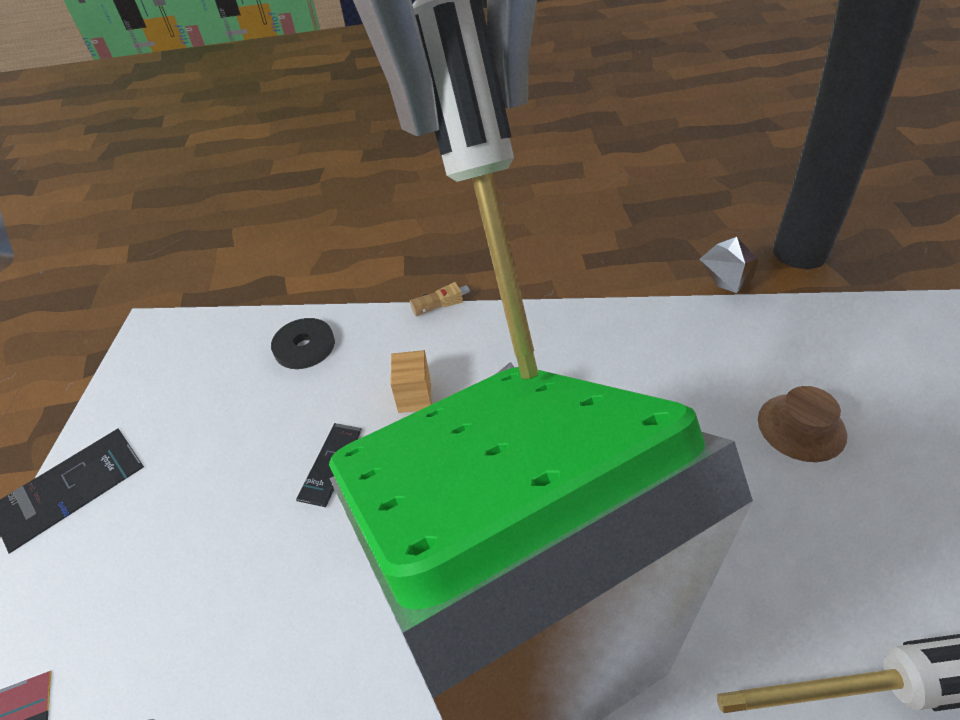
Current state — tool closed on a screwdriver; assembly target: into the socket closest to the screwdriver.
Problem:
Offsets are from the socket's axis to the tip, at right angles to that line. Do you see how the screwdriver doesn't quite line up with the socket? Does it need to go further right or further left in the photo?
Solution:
It needs to go further right.

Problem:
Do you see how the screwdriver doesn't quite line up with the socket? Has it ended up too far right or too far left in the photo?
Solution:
It's ended up too far left.

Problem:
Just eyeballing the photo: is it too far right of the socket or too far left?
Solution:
It's too far left.

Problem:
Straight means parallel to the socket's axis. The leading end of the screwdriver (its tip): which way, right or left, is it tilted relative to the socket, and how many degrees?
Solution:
Left, 7°

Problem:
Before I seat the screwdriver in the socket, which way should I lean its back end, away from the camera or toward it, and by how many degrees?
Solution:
Away from the camera, by 3 degrees.

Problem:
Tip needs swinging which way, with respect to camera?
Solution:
Toward the camera.

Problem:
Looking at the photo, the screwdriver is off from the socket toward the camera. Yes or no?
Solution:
No
